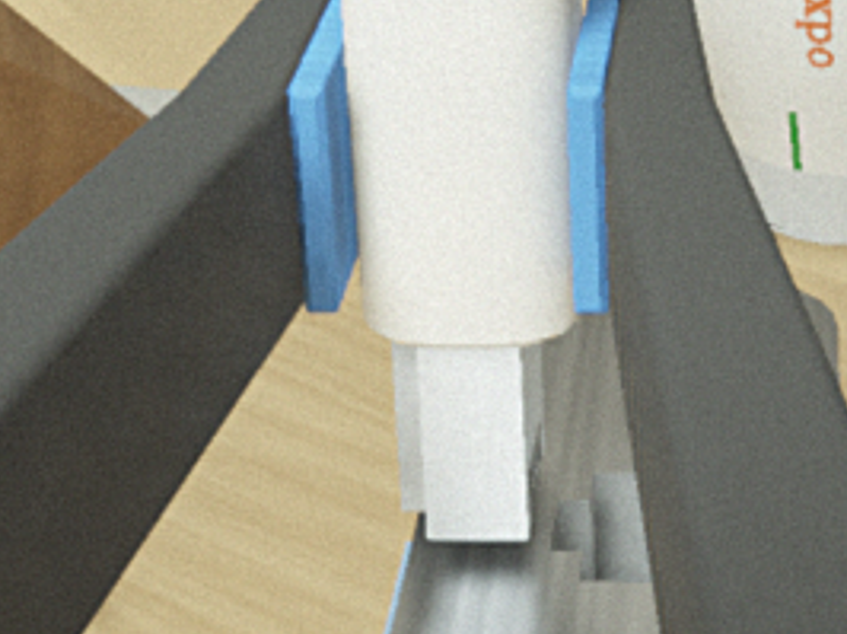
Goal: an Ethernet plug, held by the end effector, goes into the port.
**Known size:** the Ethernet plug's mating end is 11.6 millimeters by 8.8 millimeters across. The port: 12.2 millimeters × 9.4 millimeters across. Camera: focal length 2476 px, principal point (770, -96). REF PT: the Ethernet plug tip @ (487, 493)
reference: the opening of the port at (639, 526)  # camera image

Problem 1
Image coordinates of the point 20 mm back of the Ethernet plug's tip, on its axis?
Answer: (475, 229)
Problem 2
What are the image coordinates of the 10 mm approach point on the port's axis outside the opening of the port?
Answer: (637, 399)
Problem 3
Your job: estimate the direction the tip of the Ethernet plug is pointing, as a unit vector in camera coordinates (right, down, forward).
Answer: [0.00, 0.94, 0.33]
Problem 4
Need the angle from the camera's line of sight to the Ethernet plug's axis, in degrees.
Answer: 57
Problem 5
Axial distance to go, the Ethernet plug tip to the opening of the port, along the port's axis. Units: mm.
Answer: 1.2 mm
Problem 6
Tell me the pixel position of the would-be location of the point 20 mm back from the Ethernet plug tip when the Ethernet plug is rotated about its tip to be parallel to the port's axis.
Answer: (475, 235)
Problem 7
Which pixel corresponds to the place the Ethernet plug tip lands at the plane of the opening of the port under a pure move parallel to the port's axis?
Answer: (488, 508)
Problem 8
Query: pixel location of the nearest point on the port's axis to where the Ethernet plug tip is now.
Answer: (639, 510)
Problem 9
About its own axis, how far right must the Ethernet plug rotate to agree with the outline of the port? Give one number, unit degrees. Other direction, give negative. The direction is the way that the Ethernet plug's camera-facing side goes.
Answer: 0
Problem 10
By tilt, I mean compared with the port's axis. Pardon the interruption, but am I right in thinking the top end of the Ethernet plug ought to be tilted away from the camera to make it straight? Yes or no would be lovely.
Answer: No
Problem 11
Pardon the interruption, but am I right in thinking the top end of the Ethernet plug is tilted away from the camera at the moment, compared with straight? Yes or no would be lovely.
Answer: Yes
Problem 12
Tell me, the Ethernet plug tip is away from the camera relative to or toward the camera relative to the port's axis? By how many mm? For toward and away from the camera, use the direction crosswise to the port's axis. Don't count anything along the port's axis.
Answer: 3.0 mm away
